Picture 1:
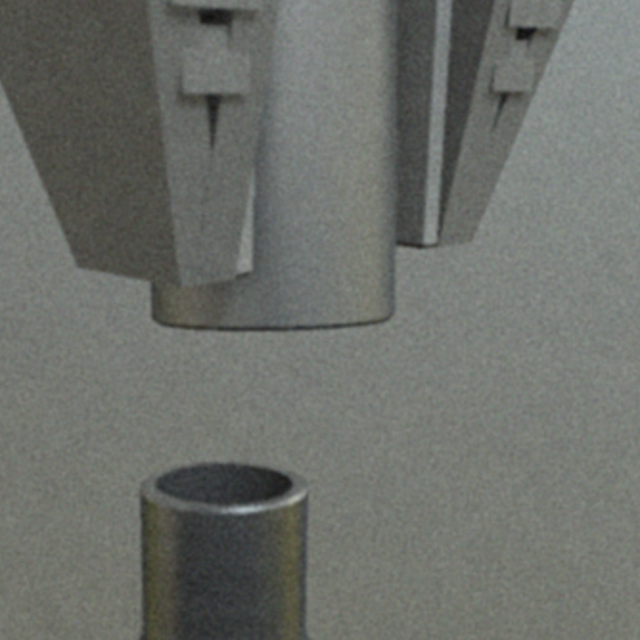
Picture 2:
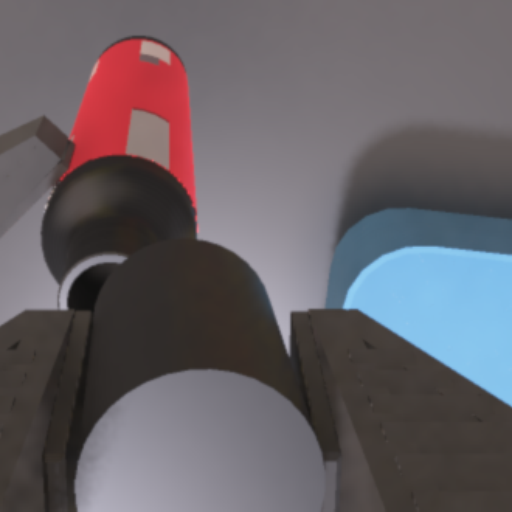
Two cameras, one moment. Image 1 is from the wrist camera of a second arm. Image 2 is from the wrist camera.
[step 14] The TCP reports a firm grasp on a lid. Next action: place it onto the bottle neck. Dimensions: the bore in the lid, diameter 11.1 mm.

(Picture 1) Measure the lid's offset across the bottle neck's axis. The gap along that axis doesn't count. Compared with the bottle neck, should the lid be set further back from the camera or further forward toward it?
Further forward

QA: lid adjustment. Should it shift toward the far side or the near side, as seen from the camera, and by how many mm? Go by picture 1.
Near side, 6.8 mm

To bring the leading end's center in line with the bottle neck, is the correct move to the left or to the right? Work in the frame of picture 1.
left

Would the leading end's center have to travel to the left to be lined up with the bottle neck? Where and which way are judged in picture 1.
yes

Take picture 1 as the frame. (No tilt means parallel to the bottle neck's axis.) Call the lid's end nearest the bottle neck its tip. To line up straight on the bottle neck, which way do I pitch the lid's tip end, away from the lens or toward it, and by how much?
Away from the lens, 4°
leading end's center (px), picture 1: (273, 319)
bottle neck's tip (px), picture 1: (224, 483)
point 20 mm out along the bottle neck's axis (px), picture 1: (224, 150)
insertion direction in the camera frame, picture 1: [0.00, 0.97, 0.25]
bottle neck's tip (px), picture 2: (110, 302)
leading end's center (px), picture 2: (183, 323)
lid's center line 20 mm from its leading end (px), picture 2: (196, 447)
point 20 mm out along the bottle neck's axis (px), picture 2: (94, 421)
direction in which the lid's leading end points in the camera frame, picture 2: [-0.05, -0.16, 0.99]
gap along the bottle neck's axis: 0.91 cm
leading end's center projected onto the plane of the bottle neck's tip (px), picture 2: (182, 278)
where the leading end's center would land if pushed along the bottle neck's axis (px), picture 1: (271, 453)

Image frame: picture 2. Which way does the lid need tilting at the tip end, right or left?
Right
